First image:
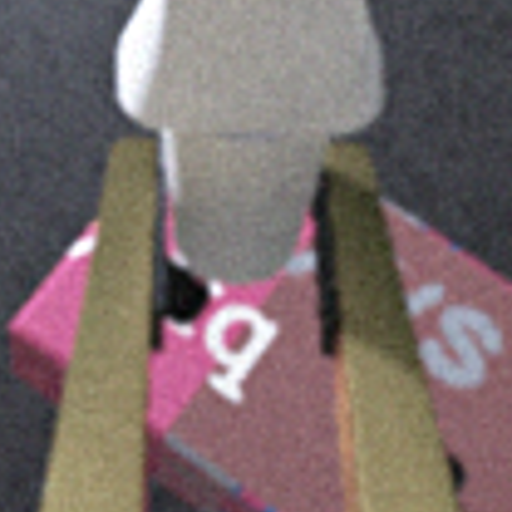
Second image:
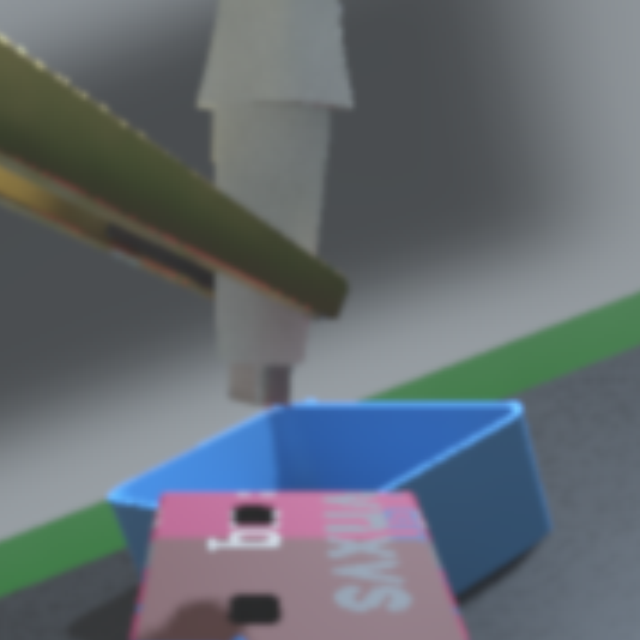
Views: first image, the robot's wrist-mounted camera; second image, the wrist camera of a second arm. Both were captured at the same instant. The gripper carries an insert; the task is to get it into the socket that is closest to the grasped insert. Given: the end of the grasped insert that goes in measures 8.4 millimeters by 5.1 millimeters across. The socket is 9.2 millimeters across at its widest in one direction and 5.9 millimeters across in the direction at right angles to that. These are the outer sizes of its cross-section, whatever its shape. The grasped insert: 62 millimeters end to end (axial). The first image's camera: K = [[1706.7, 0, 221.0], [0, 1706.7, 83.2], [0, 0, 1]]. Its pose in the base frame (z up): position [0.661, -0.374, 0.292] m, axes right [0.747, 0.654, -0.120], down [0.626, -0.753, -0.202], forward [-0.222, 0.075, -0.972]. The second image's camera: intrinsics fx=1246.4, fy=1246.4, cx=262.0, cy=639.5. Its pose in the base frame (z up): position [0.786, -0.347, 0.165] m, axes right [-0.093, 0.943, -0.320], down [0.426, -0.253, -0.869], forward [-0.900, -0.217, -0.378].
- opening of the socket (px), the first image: [168, 287]
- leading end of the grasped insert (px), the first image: [233, 259]
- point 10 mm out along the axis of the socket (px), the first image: [174, 252]
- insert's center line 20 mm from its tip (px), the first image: [243, 155]
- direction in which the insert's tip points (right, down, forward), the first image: [-0.03, 0.53, 0.85]
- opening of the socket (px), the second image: [253, 515]
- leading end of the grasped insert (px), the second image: [258, 402]
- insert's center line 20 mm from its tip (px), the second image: [266, 229]
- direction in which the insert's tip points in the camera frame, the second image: [-0.05, 0.94, 0.32]
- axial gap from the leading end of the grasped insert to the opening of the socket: 16.6 mm
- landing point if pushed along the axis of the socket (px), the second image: [257, 530]
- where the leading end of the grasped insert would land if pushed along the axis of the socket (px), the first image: [217, 316]
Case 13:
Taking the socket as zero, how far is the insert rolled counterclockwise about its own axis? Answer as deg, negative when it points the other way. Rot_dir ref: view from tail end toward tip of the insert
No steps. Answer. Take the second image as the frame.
35
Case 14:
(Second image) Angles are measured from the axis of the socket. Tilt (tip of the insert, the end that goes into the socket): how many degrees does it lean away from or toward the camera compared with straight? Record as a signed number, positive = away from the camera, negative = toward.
-6°
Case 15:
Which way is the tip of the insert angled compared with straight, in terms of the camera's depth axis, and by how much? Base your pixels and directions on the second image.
Toward the camera, 6°
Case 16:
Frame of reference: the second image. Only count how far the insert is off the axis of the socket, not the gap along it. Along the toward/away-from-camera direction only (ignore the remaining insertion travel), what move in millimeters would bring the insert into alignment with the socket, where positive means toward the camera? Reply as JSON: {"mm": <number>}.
{"mm": -6.0}
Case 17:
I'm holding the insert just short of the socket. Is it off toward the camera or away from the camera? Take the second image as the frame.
It's off toward the camera.
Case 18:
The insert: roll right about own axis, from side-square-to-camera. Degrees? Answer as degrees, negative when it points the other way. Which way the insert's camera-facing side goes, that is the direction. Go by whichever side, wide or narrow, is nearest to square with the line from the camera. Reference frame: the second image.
36
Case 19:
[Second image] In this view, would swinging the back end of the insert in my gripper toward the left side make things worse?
No
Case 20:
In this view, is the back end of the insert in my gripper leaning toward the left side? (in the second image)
No
